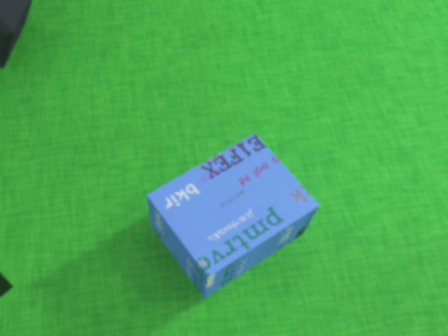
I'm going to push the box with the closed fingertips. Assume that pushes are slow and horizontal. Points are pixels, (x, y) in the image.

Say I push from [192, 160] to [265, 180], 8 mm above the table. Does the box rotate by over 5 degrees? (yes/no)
yes
